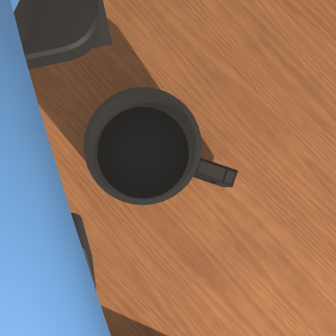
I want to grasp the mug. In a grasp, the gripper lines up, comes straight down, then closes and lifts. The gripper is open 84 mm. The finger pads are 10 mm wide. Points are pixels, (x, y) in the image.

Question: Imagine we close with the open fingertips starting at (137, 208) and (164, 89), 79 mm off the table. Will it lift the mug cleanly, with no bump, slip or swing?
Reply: Yes.
